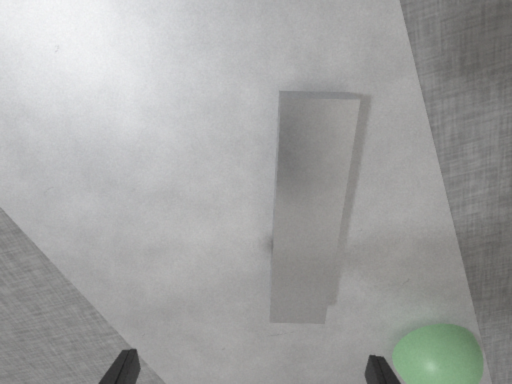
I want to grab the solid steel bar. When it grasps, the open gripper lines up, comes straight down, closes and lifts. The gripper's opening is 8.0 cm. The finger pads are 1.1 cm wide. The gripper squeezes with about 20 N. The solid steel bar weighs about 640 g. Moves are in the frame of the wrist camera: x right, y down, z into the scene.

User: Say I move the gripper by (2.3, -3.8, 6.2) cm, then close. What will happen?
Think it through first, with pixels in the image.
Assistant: Open fingertips: (222, 230) and (370, 234)
Their height above the table: 1.3 cm
Way in: clear.
The fingers overlap it by 0.5 cm from their tips.
Width at the pads: 3.3 cm
Once gripped, the pads press on it head-on.
Weight: about 640 g
Center of mass: (304, 222), 0.5 cm horizontally from the middle of where it's gripped
The pads can hold that.
Answer: It's held firmly, and lifts cleanly.

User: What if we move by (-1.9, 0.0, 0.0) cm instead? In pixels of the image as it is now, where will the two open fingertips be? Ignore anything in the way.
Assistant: (86, 358) and (313, 364)

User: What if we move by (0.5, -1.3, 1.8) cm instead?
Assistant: (167, 305) and (364, 310)

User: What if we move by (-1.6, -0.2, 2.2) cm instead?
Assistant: (119, 327) and (310, 332)
